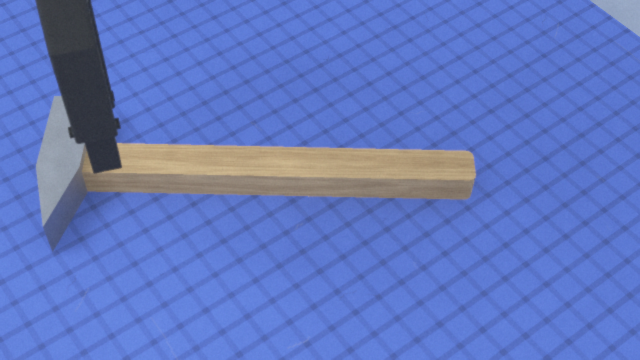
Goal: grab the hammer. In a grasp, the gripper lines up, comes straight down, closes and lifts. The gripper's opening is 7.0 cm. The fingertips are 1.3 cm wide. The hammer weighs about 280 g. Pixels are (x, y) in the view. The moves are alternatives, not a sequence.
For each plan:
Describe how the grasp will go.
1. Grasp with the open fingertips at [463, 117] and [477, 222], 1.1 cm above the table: It swings in the fingers, since they grip too far from its center of mass.
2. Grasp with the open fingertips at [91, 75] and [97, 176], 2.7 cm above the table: The fingers miss it, and close on air.
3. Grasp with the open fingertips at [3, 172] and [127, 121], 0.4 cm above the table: It's held firmly, and lifts cleanly.
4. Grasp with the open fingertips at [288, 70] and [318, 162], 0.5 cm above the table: A finger hits the hammer on the way in.
